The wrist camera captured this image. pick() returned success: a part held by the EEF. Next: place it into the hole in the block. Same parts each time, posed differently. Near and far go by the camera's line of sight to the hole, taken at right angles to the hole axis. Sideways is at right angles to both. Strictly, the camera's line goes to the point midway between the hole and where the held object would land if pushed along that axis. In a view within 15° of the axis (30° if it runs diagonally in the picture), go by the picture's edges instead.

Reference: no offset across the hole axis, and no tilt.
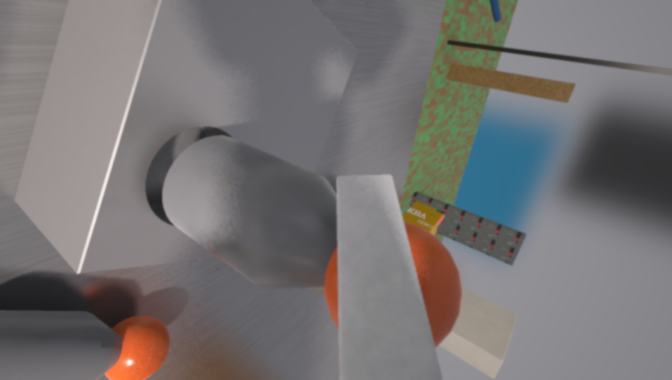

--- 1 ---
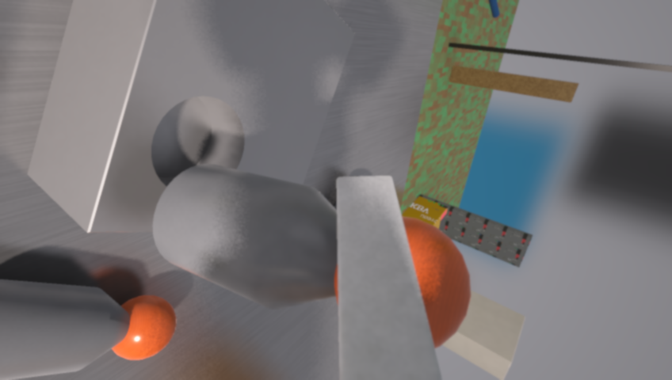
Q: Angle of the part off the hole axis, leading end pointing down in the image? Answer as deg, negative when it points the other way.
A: 9
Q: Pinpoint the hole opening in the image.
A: [203, 148]
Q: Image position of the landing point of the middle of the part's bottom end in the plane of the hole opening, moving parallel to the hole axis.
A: [175, 198]

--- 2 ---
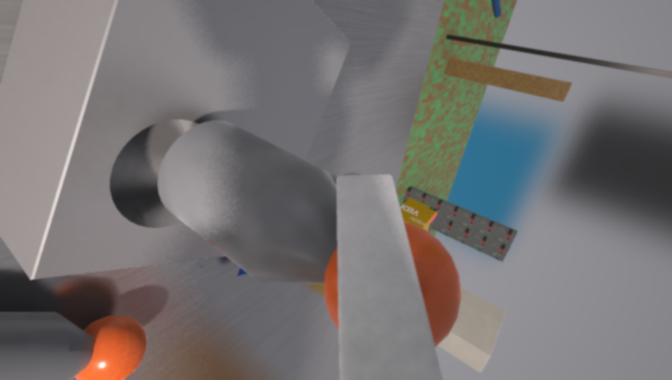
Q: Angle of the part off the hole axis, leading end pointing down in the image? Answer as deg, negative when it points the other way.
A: -2
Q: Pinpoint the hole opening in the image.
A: [174, 175]
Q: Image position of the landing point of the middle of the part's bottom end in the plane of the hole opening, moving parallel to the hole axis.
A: [197, 163]

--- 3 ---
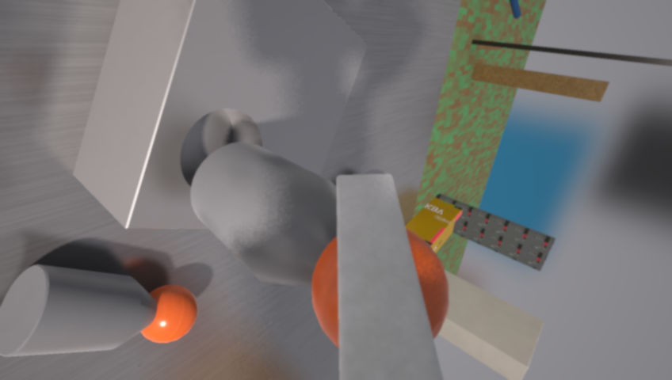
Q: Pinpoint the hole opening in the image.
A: [225, 154]
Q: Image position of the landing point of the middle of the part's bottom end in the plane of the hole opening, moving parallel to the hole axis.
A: [212, 172]

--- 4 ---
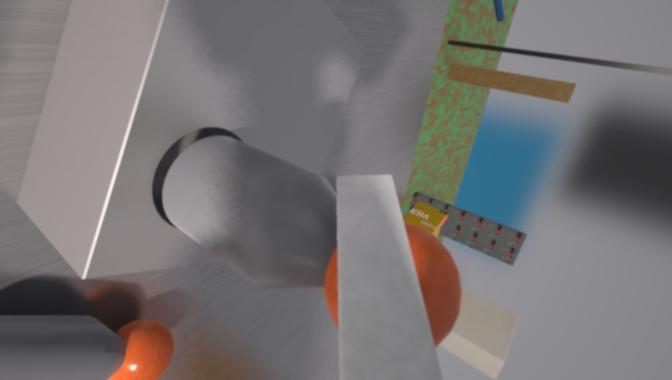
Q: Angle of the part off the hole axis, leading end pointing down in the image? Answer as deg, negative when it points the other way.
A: 0
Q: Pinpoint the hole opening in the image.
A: [207, 180]
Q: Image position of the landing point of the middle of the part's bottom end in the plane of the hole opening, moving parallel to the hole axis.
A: [208, 182]

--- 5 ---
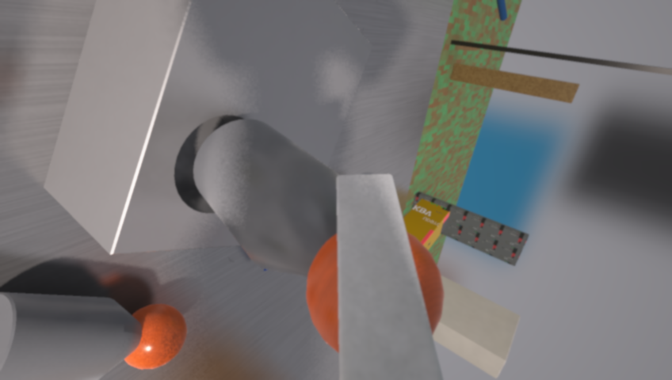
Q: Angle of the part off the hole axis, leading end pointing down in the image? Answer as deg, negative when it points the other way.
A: -11
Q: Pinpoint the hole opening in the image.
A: [224, 166]
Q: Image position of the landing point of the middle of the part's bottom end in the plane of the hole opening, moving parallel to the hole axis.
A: [234, 161]

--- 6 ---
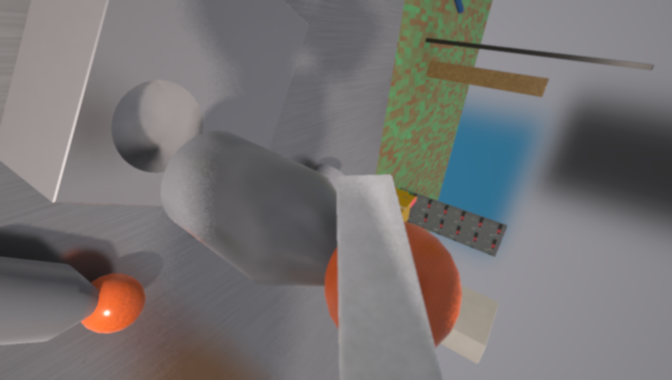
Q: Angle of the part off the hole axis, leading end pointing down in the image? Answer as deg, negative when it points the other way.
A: -3
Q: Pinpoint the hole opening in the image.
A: [162, 128]
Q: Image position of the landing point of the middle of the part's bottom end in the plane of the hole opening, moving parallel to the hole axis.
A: [146, 149]

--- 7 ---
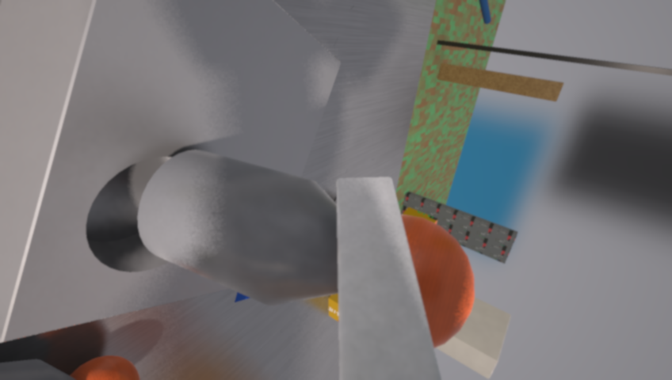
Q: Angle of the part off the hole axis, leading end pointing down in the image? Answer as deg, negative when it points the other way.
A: 9
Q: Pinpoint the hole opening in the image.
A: [157, 215]
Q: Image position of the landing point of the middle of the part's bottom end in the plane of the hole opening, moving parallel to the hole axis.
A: [181, 199]
